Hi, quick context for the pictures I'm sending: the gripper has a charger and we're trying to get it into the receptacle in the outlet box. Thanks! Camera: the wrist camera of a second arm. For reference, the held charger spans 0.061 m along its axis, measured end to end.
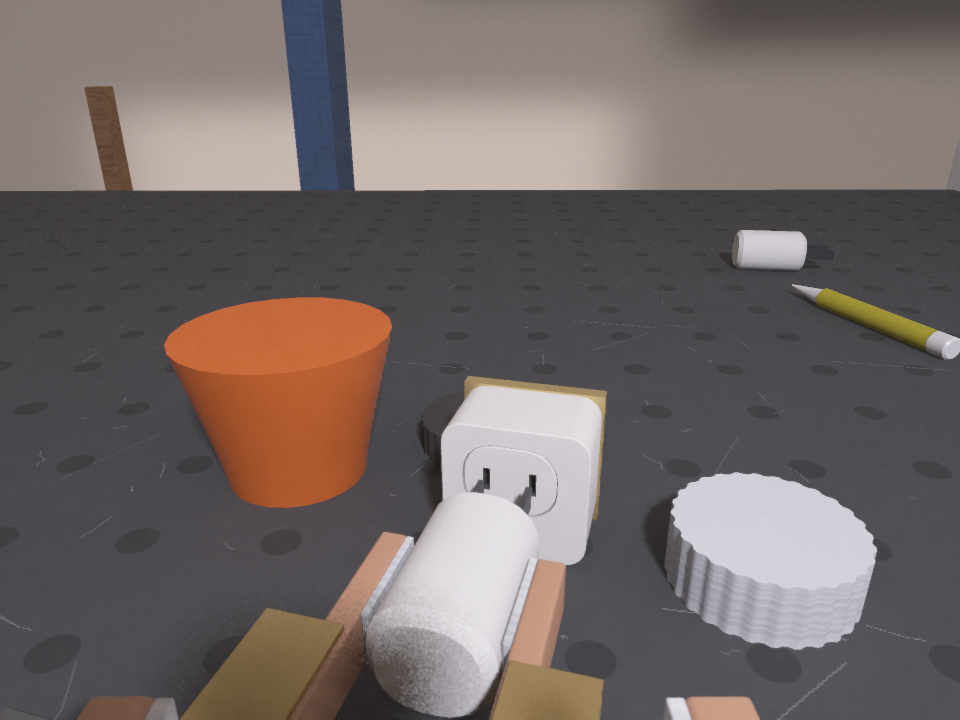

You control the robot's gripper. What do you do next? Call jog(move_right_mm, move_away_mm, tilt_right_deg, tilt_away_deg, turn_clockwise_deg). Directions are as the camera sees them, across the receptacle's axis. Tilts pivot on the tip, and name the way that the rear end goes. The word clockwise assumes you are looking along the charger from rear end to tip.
jog(-0.1, 0.2, 0, 0, 0)
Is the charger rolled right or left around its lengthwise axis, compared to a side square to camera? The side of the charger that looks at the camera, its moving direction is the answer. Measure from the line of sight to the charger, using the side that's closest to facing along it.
left
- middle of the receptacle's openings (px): x=509, y=482
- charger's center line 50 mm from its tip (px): x=444, y=629
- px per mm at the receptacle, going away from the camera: 3.1
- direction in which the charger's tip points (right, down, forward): [0.27, -0.37, 0.89]
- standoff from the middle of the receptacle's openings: 6 mm
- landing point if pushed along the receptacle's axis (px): x=509, y=481
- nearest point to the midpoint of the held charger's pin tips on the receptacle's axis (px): x=504, y=493
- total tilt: 0 degrees
